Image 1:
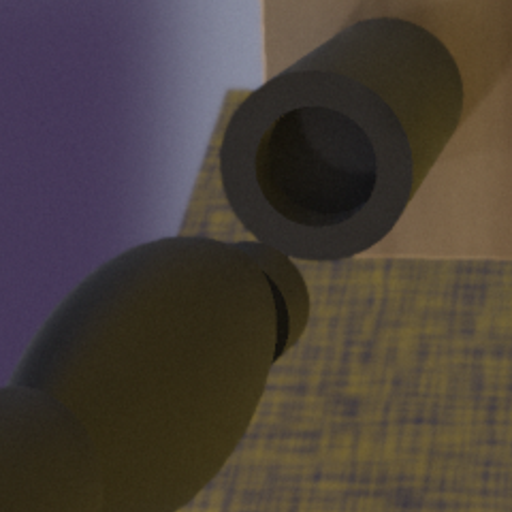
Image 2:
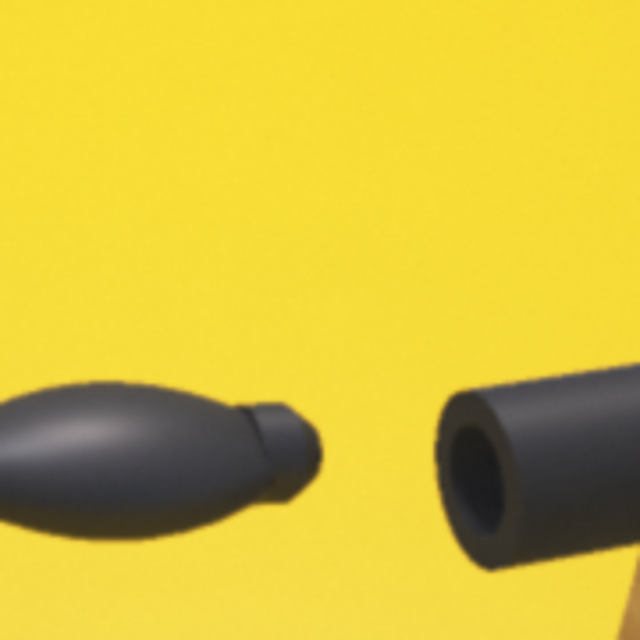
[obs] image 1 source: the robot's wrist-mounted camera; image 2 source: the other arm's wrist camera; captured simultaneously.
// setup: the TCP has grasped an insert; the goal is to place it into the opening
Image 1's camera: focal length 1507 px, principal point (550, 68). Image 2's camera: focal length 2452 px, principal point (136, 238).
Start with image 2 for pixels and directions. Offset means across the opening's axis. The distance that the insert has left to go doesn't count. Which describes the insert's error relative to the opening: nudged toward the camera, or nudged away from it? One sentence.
It's nudged away from the camera.
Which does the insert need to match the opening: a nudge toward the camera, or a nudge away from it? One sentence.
It needs a nudge toward the camera.
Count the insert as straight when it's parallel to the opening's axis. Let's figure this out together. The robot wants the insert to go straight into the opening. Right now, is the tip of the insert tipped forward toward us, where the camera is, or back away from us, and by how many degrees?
Back away from us, 5 degrees.
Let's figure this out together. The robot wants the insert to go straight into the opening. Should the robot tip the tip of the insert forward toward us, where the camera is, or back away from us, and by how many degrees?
Forward toward us, 5 degrees.
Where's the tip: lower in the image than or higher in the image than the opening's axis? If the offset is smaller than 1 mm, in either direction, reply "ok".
higher
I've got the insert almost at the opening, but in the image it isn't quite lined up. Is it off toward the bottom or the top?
top
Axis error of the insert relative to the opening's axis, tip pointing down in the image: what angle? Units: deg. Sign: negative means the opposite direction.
6
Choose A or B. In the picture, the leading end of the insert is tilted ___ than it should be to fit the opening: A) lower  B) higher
A
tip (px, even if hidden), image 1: (265, 289)
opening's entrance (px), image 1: (315, 167)
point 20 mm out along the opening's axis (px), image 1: (269, 214)
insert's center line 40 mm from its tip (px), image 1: (51, 457)
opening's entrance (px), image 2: (476, 480)
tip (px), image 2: (309, 451)
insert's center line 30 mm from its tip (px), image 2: (68, 462)
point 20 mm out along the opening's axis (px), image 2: (318, 507)
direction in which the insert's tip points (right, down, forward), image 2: [0.92, 0.00, 0.40]
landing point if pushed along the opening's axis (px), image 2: (447, 429)
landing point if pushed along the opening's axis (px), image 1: (306, 239)
